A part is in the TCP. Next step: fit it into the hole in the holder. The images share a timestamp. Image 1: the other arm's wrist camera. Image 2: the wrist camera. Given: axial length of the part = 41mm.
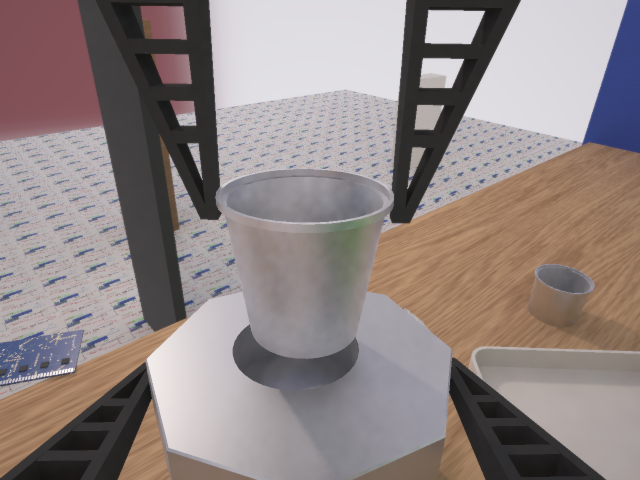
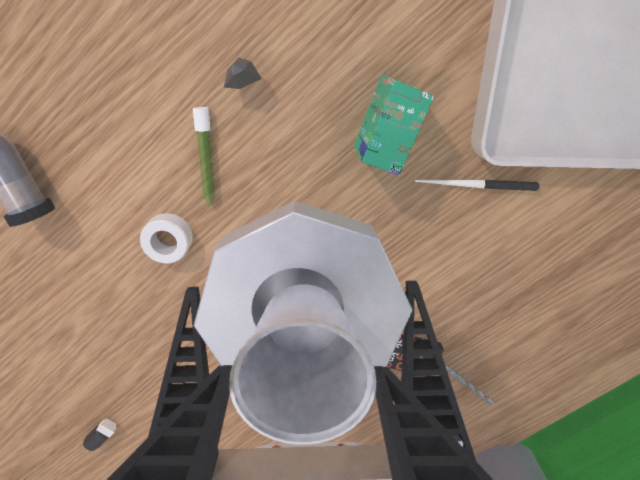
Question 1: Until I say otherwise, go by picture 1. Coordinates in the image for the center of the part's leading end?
(304, 324)
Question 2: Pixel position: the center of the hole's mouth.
(296, 345)
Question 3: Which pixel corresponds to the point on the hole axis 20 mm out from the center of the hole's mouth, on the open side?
(295, 288)
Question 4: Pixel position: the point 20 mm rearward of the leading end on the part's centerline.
(304, 264)
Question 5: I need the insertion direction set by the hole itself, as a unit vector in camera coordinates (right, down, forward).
[-0.01, 0.91, 0.41]
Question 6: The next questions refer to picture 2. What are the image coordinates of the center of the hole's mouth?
(297, 310)
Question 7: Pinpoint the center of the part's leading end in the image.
(303, 320)
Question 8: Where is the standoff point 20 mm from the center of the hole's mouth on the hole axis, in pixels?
(296, 336)
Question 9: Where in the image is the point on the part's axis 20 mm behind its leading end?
(303, 348)
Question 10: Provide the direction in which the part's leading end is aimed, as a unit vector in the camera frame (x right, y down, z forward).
[-0.02, -0.33, 0.94]
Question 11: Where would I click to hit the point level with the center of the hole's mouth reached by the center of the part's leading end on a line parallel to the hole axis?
(303, 310)
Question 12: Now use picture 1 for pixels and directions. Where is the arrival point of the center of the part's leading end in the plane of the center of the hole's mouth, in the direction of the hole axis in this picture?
(304, 346)
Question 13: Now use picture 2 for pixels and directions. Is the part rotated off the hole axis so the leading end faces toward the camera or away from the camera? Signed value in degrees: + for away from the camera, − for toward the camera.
0
